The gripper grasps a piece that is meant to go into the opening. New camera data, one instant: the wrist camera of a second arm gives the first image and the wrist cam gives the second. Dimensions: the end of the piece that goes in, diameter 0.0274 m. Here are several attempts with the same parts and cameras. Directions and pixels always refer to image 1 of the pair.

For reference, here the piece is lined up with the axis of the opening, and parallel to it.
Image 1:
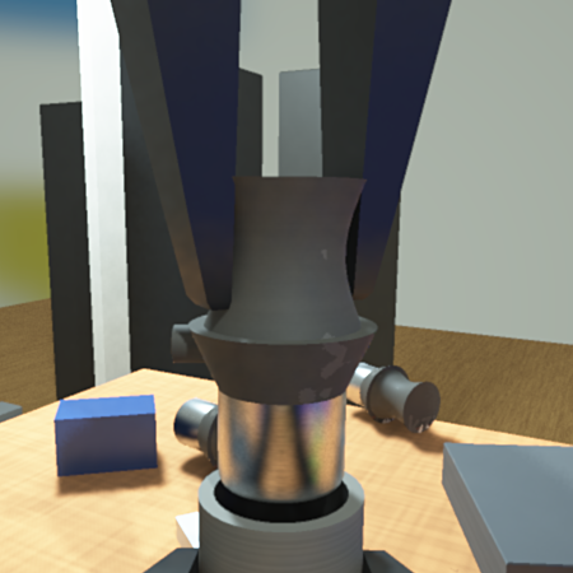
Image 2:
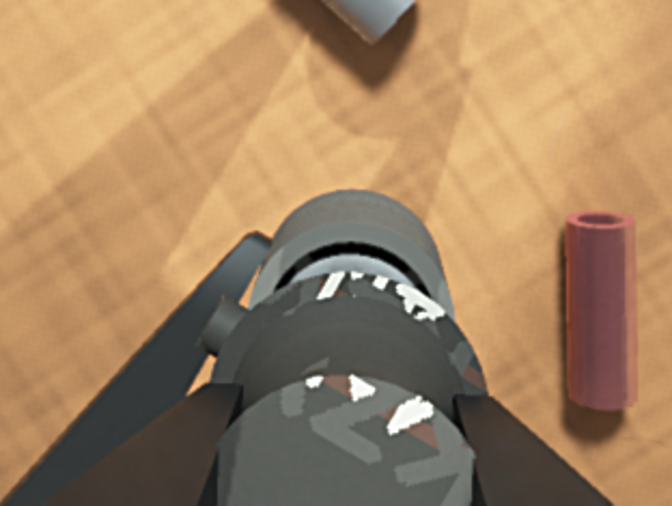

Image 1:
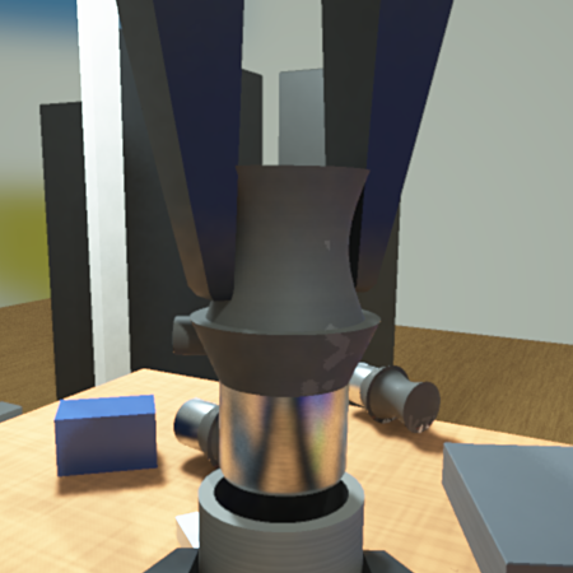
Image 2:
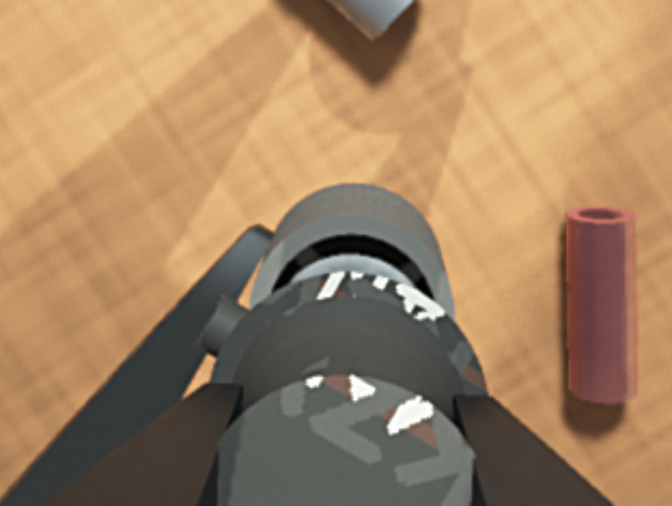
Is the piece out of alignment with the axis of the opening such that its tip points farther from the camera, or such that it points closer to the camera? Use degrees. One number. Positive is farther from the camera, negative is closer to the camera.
0
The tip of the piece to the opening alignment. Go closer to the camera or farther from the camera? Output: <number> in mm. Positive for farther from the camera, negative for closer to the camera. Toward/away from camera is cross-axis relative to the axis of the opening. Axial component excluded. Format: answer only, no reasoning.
0.8
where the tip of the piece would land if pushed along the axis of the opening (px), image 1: [282, 491]
